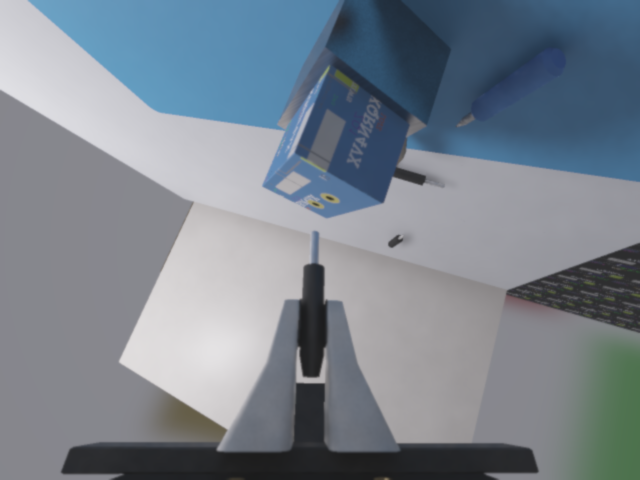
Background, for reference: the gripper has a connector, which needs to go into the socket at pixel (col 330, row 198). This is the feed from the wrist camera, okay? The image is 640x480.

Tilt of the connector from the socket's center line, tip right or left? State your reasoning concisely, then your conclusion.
Tip at (314, 232)
50 mm back along its center line: (311, 347)
If it were straight, that would be at (274, 340)
The difference has a component of 34.8 px right
At about 2.54 px/mm, that's 34.8 / 2.54 = 13.7 mm
Its rear end leans asin(13.7 / 50) = 16° that way, so its tip points left
Answer: left
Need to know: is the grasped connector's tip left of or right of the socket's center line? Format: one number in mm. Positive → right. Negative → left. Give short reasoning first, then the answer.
Tip at (314, 232), socket at (330, 198)
Gap along the axis ≈ 20.2 mm
Pushed straight in, it lands at (329, 192)
Its miss has a component of 2.3 px left
Scale that way ≈ 2.09 px/mm
Offset = 2.3 / 2.09 = 1.1 mm
Answer: -1.1
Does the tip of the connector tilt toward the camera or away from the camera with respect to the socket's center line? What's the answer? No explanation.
away
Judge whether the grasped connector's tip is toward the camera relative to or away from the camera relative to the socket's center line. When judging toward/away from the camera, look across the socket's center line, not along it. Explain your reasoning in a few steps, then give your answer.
Tip at (314, 232), socket at (330, 198)
Gap along the axis ≈ 20.2 mm
Pushed straight in, it lands at (329, 192)
Its miss has a component of 5.3 px toward the camera
Scale that way ≈ 0.74 px/mm
Offset = 5.3 / 0.74 = 7.2 mm
Answer: toward
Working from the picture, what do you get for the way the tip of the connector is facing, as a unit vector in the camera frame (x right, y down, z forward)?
[0.01, -0.86, 0.50]
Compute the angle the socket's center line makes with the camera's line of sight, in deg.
70
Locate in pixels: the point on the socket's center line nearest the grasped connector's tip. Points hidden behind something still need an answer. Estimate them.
(316, 236)
